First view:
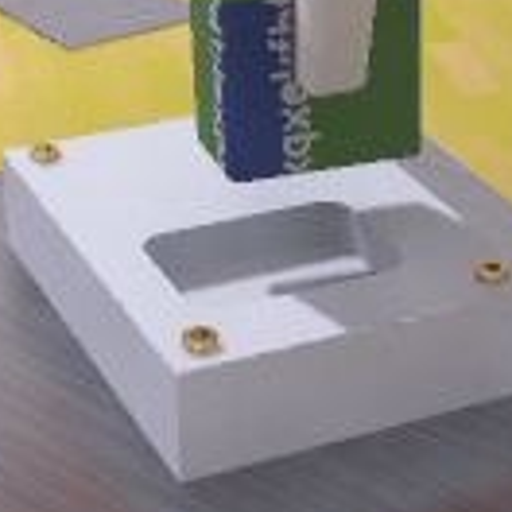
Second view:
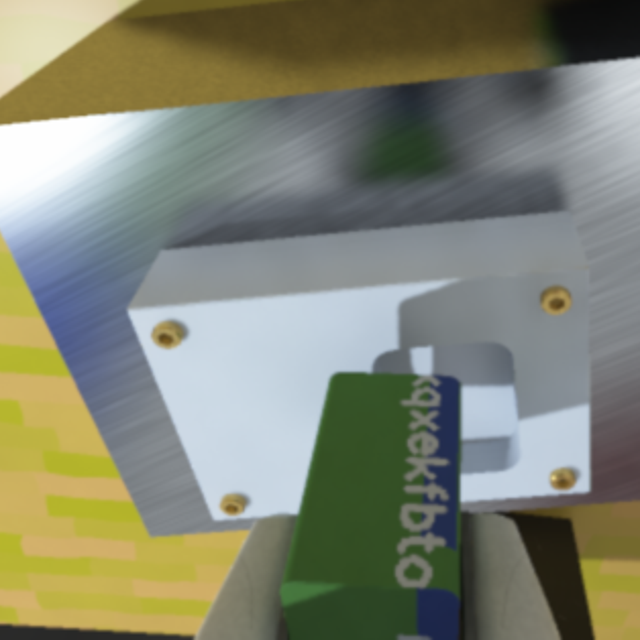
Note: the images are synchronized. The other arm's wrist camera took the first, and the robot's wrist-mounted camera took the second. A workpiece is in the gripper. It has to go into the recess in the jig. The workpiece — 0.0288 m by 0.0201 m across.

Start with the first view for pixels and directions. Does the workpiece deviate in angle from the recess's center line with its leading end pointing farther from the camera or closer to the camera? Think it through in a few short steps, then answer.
Leading end at (308, 145)
10 mm back along its center line: (305, 80)
If it were straight, that would be at (308, 81)
The difference has a component of 1.2 px farther from the camera
At about 2.66 px/mm, that's 1.2 / 2.66 = 0.5 mm
Its rear end leans asin(0.5 / 10) = 3° that way, so its leading end points closer to the camera
Final answer: Closer
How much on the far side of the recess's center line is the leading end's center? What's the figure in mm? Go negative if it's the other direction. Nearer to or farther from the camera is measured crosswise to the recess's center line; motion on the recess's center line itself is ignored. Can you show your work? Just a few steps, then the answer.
The first view: leading end at (308, 145), recess at (273, 252)
The second view: leading end at (397, 437), recess at (449, 414)
Let g be the gap along the axis, d the offset away from the first view's camera, and s the offset to the right in the first view
s ≈ 5.0 mm
In the first view it looks 15.4 mm out along the axis: 0.89 g + 0.46 d - 0.01 s = 15.4
In the second view it looks -8.4 mm across the axis (right is positive): -0.94 d + 0.35 s = -8.4
Solving: g = 11.8 mm, d = 10.8 mm
Final answer: 10.8
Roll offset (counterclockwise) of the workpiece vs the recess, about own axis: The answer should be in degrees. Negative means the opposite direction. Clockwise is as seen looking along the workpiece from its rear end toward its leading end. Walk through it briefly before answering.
Across its leading end, its midline runs from (212, 159) to (400, 131)
Matched to the recess, that would run from (216, 163) to (395, 128)
So it's rolled about 7° clockwise
Final answer: -7
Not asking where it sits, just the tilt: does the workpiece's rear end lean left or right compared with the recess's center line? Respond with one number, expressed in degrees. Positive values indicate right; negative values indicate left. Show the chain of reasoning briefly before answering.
Leading end at (308, 145)
10 mm back along its center line: (305, 80)
If it were straight, that would be at (308, 81)
The difference has a component of 2.2 px left
At about 7.01 px/mm, that's 2.2 / 7.01 = 0.3 mm
Its rear end leans asin(0.3 / 10) = 2° that way, so its leading end points right
Final answer: -2
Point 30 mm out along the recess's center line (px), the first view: (271, 55)
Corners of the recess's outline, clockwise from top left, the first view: (133, 239), (339, 197), (415, 265), (197, 314)
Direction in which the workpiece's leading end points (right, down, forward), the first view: [0.01, 0.91, 0.42]
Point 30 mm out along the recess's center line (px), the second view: (455, 584)
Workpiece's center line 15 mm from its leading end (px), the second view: (387, 527)
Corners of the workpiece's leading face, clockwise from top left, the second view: (328, 369), (462, 375), (458, 497), (340, 492)
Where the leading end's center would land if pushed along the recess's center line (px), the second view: (399, 381)
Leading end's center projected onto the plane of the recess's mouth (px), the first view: (307, 217)
